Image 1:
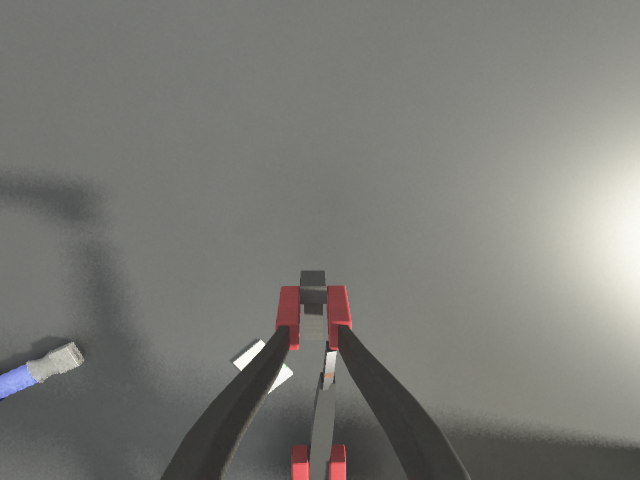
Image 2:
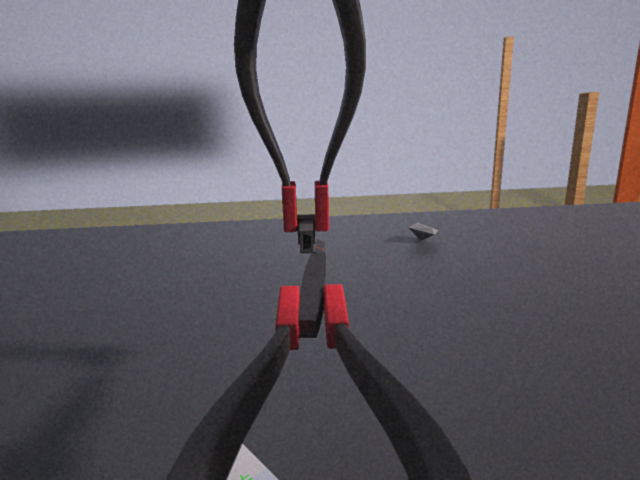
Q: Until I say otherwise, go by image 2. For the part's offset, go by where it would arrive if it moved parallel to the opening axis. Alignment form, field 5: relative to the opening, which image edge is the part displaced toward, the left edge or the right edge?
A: Right edge

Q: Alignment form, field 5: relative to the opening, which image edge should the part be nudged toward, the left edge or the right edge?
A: Left edge

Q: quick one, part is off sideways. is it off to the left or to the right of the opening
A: to the right

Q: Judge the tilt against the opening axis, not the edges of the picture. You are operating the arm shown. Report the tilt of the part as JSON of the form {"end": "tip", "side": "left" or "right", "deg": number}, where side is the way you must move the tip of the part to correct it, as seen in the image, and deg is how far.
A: {"end": "tip", "side": "left", "deg": 5}

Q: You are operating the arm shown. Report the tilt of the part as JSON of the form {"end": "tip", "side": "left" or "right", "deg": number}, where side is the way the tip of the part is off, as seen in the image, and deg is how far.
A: {"end": "tip", "side": "right", "deg": 5}
